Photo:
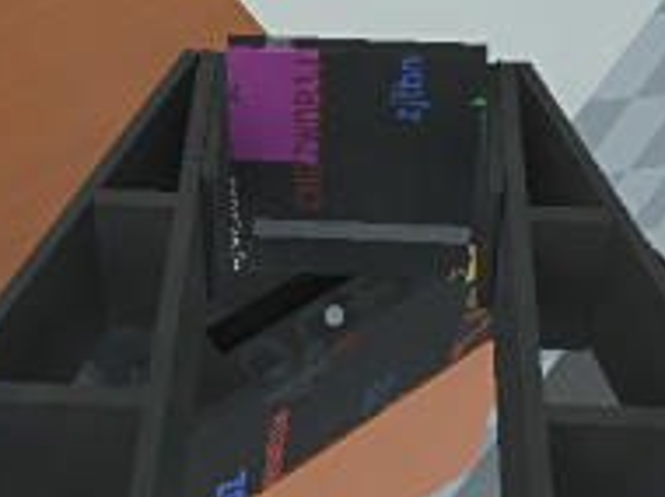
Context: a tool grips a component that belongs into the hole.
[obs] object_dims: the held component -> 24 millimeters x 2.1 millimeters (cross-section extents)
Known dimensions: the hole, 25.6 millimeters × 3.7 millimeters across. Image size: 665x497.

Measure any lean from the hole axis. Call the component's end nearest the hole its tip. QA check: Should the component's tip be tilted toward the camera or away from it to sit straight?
The tip should be tilted 5° away from the camera.
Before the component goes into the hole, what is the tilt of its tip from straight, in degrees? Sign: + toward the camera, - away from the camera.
+5°
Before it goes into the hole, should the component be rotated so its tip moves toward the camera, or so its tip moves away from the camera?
It should be rotated so its tip moves away from the camera.
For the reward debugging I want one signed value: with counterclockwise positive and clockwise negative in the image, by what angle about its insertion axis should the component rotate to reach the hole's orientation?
38°
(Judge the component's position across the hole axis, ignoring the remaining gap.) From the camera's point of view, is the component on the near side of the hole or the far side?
The near side.
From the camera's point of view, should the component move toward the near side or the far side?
Toward the far side.
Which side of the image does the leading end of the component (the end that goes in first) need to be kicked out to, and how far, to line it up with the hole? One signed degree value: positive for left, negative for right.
4°
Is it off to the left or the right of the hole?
right
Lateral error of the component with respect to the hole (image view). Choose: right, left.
Right
